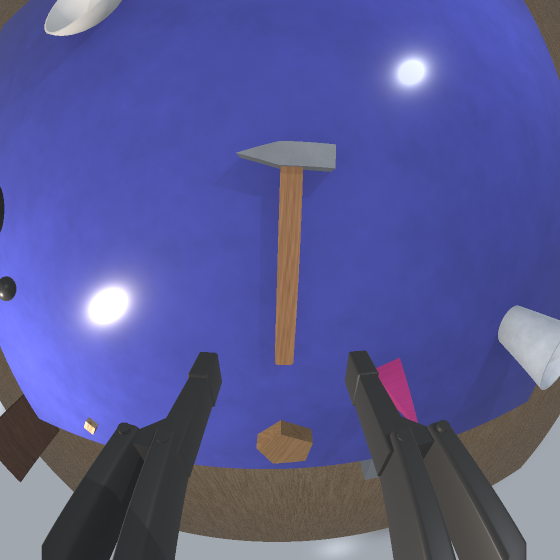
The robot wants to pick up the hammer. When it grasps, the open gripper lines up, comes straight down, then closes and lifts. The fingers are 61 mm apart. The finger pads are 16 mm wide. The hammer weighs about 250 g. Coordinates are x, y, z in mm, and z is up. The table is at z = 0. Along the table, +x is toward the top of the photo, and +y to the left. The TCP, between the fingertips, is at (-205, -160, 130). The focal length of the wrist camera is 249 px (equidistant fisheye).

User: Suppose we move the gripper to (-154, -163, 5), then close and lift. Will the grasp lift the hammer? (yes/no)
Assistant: yes
